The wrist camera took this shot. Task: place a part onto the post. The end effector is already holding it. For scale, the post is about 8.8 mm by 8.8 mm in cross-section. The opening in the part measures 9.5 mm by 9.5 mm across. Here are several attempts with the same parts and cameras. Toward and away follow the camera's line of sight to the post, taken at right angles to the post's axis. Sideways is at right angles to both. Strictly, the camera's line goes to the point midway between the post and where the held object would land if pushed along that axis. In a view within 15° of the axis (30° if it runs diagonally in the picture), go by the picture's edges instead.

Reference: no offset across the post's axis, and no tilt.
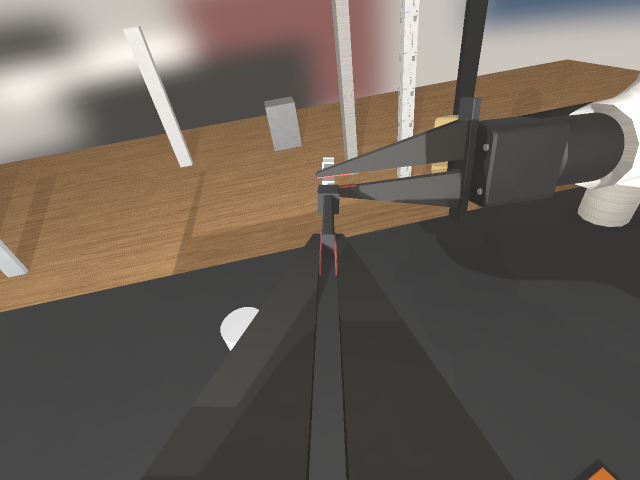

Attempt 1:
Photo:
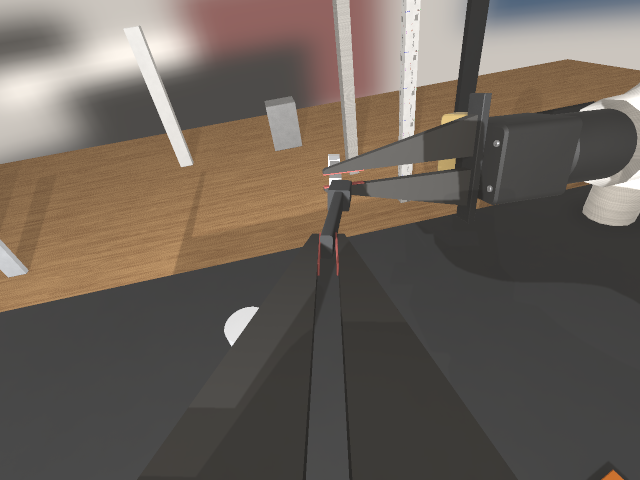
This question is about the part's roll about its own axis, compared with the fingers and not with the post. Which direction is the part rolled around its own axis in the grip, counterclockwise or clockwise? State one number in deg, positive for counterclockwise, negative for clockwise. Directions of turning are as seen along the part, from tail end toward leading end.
0

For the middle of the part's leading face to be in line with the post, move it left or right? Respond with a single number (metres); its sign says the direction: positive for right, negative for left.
-0.0038

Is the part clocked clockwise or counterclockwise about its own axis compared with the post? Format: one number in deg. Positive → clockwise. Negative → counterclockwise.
0

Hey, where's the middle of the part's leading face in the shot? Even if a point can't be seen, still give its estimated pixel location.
[341, 189]

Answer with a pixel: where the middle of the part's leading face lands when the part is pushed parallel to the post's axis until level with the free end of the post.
[340, 183]

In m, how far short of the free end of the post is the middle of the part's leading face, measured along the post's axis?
Can't tell exactly from nearly end-on: probably 0.0050 to 0.0290 m. A side view would help.

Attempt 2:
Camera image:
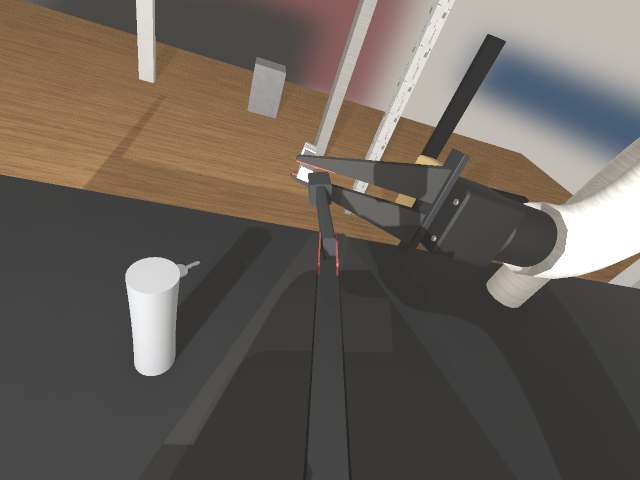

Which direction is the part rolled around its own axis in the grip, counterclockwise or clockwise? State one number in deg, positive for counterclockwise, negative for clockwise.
0

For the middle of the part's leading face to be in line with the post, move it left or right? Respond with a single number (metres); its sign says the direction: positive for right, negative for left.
-0.0098

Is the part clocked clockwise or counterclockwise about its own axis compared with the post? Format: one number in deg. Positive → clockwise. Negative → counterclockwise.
-25

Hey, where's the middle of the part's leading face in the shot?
[318, 181]

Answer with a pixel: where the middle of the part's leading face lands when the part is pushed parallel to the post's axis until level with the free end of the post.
[318, 177]

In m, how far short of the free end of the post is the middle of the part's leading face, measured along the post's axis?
Can't tell exactly at this size: probably 0.0000 to 0.0240 m. A closer look would help.

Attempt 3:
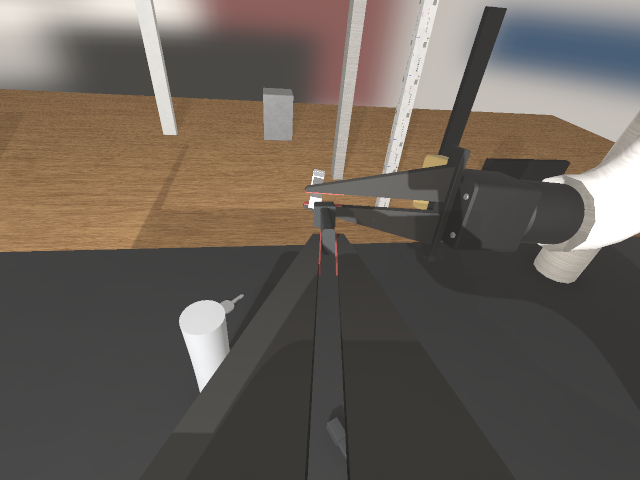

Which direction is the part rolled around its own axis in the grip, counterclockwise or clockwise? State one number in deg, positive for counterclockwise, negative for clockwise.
0

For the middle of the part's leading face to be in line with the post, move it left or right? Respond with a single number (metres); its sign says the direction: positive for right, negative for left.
-0.0070

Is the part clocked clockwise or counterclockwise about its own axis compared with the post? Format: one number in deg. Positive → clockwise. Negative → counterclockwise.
-12

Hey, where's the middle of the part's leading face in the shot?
[323, 211]

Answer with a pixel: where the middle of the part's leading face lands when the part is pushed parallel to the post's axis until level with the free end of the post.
[324, 202]

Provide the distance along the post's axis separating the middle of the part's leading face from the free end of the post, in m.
0.0202 m

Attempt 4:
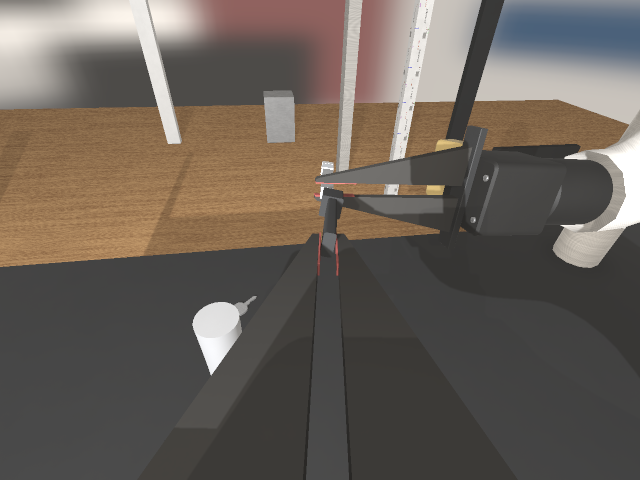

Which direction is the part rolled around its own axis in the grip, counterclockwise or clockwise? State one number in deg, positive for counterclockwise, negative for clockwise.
-11

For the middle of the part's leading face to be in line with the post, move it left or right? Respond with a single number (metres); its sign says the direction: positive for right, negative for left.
-0.0036

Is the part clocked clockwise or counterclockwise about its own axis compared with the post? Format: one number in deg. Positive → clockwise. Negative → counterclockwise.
2

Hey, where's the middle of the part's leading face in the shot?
[331, 198]

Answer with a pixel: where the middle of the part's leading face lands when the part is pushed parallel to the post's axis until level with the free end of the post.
[331, 193]

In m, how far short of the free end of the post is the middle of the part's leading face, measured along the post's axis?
Can't tell exactly at this size: probably 0.0010 to 0.0260 m. A closer look would help.

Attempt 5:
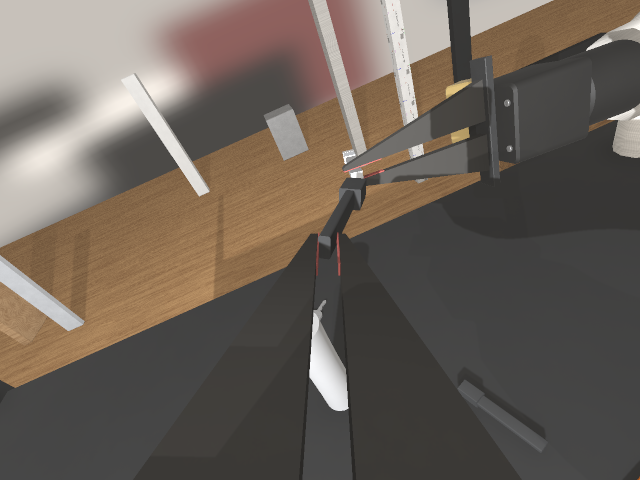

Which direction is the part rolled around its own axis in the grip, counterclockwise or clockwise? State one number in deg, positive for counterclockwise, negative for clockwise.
0

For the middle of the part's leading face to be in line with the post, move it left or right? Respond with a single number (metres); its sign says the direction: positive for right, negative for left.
0.0035

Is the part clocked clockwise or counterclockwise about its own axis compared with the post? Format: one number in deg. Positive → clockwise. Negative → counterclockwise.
13

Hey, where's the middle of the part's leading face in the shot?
[355, 187]

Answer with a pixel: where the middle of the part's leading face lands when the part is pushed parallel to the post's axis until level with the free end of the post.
[352, 177]

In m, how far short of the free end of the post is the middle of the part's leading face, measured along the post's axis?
Can't tell exactly at this size: probably 0.0180 to 0.0440 m. A closer look would help.

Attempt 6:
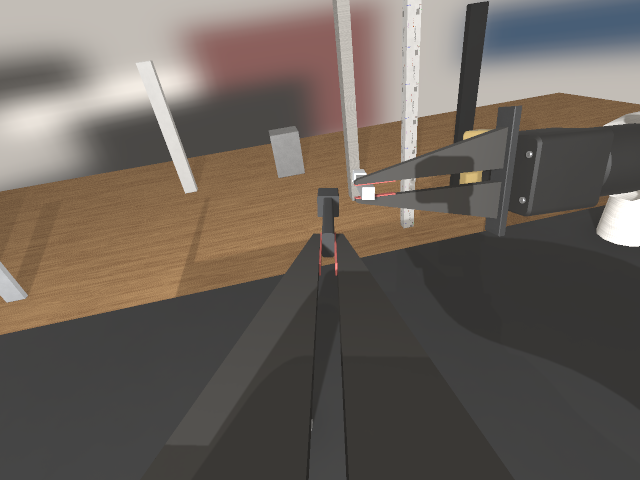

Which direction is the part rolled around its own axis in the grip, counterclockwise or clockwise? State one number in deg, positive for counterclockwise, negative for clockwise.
0

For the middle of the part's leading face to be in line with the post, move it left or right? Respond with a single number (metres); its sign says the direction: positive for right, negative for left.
0.0289

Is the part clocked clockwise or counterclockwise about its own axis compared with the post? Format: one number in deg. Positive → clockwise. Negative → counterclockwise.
0

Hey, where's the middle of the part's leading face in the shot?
[328, 197]

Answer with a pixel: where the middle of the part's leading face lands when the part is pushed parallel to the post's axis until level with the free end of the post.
[328, 194]

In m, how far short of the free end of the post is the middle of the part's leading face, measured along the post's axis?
Can't tell exactly from nearly end-on: probably 0.0000 to 0.0240 m. A side view would help.

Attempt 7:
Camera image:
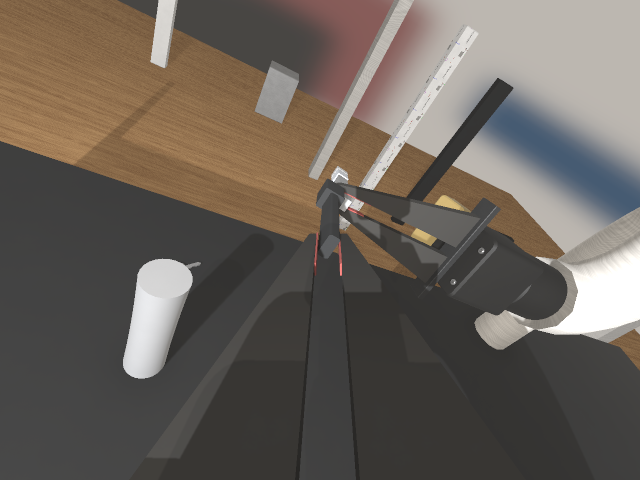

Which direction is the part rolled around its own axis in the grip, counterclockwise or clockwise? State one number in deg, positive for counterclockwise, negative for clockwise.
-32

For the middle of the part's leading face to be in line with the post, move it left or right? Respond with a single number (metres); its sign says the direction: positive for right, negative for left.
0.0079

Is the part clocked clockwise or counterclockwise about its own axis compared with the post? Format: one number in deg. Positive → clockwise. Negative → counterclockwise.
-2

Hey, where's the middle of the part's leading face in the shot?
[330, 191]

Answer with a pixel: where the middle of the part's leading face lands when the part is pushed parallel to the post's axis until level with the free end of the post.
[330, 190]

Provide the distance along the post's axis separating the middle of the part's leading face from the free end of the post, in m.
0.0010 m
